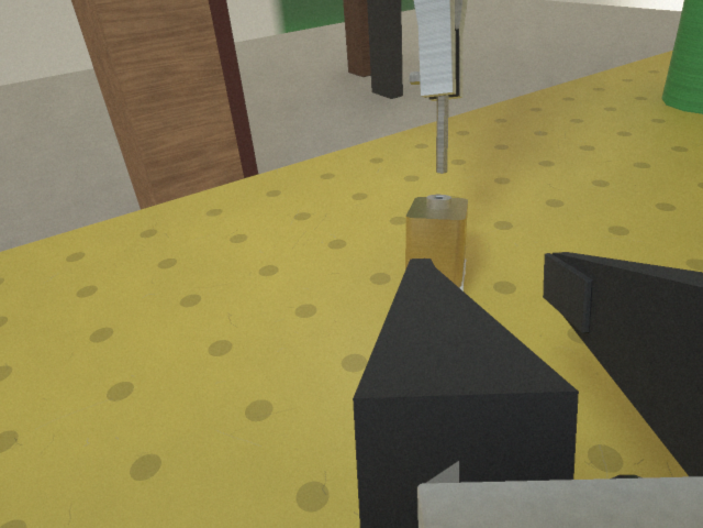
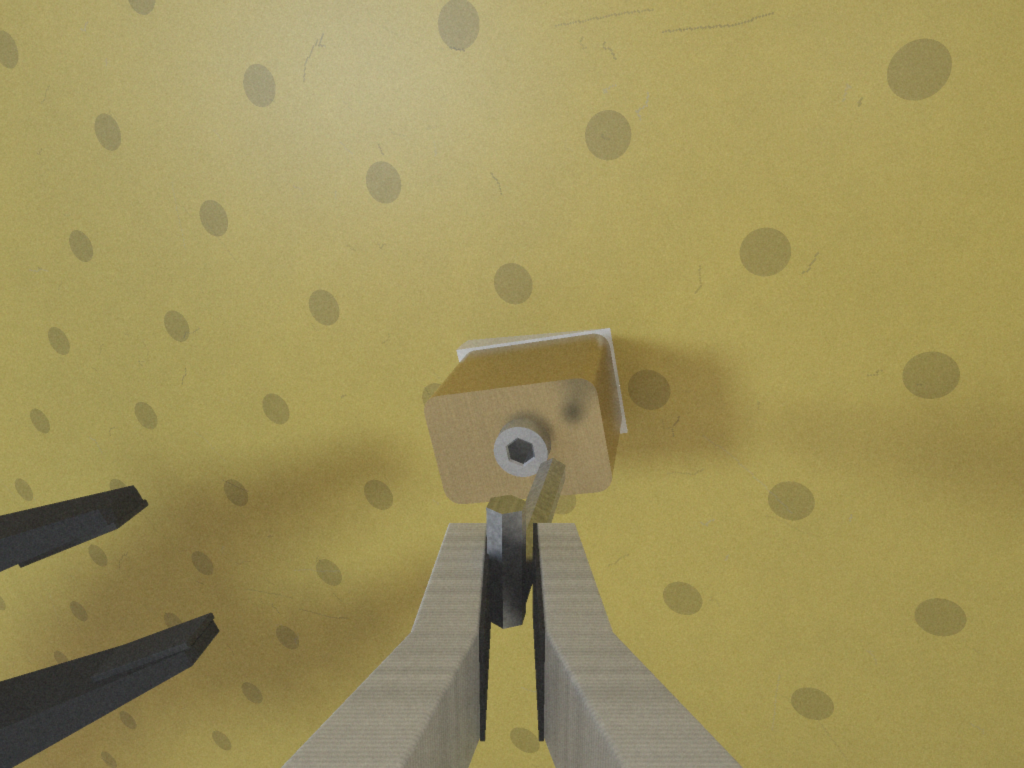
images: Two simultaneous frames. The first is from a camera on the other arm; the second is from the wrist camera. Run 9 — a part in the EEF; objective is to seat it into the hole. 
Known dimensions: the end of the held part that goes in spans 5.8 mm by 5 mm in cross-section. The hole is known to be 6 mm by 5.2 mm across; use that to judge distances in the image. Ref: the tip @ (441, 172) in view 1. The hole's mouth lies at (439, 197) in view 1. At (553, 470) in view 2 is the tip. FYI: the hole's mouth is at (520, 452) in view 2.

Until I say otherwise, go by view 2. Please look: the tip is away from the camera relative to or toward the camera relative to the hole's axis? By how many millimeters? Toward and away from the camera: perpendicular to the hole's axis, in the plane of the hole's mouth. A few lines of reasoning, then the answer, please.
View 2: tip at (553, 470), hole at (520, 452)
View 1: tip at (441, 172), hole at (439, 197)
Let g be the gap along the axis, d the offset away from view 2's camera, and s the offset to the right in view 2
s ≈ 7.7 mm
In view 2 it looks 0.6 mm out along the axis: 0.46 g + 0.88 d - 0.05 s = 0.6
In view 1 it looks 12.1 mm out along the axis: 0.97 g - 0.14 d + 0.2 s = 12.1
Solving: g = 10.3 mm, d = -4.3 mm
Final answer: 4.3 mm toward

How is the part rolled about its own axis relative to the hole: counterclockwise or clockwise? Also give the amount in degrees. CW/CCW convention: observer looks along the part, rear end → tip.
11° clockwise

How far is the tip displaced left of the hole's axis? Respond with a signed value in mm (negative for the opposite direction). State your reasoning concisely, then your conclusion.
Tip at (553, 470), hole at (520, 452)
Gap along the axis ≈ 10.2 mm
Pushed straight in, it lands at (560, 448)
Its miss has a component of 36.0 px right
Scale that way ≈ 4.7 px/mm
Offset = 36.0 / 4.7 = 7.7 mm
Final answer: -7.7

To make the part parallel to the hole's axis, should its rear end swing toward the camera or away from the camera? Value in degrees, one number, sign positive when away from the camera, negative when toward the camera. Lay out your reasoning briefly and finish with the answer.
Tip at (553, 470)
30 mm back along its center line: (525, 548)
If it were straight, that would be at (525, 552)
The difference has a component of 3.6 px toward the camera
At about 5.18 px/mm, that's 3.6 / 5.18 = 0.7 mm
Its rear end leans asin(0.7 / 30) = 1° that way, so its tip points away from the camera
Final answer: +1
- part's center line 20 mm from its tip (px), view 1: (442, 131)
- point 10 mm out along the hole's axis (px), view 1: (439, 176)
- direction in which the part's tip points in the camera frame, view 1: [0.05, 0.93, 0.36]
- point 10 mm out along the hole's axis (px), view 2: (511, 473)
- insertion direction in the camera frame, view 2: [0.20, -0.34, 0.92]
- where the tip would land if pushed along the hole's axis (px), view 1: (440, 192)

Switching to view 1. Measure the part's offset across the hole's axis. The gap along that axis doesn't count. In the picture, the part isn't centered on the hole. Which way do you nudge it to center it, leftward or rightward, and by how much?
Leftward, 0.8 mm

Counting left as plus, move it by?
0.8 mm

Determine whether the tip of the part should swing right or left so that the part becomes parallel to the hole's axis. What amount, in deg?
1° left
